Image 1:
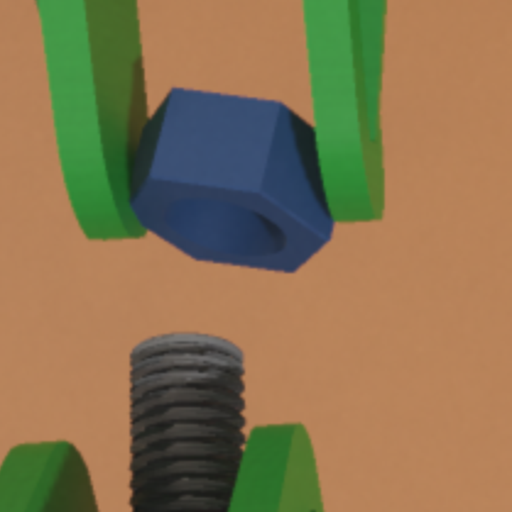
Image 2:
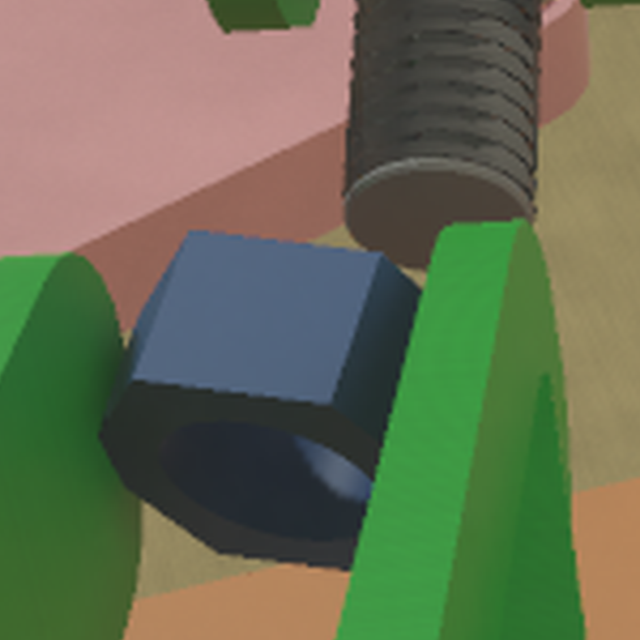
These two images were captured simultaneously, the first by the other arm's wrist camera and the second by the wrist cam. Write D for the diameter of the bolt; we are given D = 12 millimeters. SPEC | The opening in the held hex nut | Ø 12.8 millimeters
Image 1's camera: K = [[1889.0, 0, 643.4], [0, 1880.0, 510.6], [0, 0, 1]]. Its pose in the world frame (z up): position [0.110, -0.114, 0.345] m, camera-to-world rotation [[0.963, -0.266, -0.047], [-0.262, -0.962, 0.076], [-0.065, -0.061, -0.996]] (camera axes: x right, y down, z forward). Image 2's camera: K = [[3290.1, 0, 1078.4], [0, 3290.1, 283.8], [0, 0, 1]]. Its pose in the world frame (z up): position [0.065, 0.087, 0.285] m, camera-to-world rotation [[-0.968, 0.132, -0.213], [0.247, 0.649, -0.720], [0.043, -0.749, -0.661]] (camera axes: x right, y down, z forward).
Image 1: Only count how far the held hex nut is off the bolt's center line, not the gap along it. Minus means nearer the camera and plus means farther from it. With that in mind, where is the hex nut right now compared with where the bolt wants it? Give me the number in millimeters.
-6.5 mm

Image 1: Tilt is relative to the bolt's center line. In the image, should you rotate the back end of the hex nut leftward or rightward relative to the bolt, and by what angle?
Leftward, 13°

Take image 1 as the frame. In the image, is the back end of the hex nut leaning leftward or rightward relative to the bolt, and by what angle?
Rightward, 13°

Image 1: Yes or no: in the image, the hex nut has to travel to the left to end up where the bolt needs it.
Yes
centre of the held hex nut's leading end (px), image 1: [225, 228]
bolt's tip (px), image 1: [187, 353]
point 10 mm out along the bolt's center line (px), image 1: [186, 266]
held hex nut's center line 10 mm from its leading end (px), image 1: [245, 143]
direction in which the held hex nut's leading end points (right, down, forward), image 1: [-0.15, 0.94, -0.30]
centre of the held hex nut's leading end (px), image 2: [323, 333]
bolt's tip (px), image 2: [438, 222]
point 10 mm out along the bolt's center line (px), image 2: [432, 358]
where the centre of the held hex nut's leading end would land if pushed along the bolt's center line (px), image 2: [334, 175]
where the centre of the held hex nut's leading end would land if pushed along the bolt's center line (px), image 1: [226, 328]

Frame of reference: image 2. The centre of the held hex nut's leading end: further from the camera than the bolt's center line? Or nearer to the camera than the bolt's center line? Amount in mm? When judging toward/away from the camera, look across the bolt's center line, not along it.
4.2 mm nearer

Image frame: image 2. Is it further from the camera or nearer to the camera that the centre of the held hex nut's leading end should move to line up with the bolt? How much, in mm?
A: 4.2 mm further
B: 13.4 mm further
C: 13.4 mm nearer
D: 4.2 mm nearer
A
